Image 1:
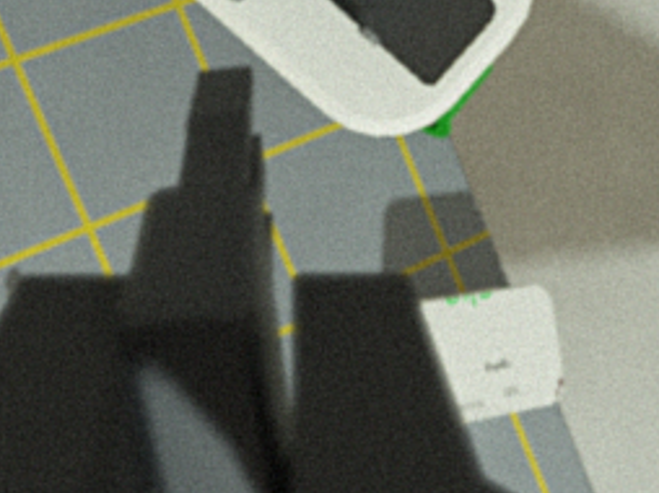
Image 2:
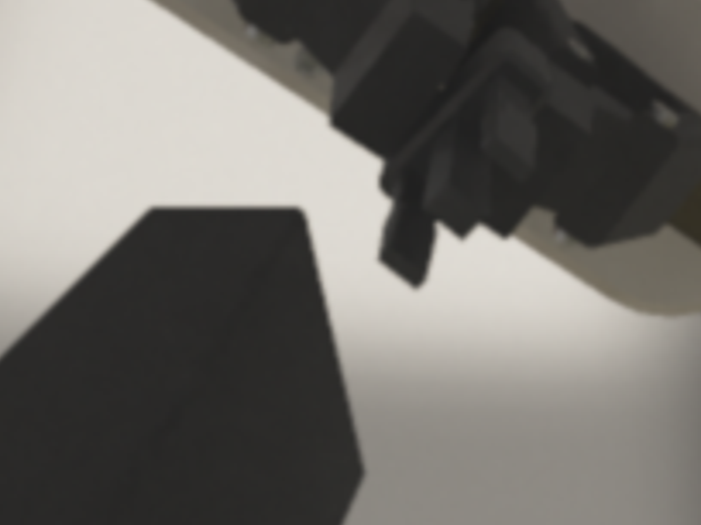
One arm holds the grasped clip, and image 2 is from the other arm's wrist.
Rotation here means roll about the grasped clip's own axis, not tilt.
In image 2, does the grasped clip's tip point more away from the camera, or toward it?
toward
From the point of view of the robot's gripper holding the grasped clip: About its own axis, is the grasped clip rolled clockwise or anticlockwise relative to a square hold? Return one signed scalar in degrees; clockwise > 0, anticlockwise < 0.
-6
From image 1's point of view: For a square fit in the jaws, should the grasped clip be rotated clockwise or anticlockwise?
clockwise
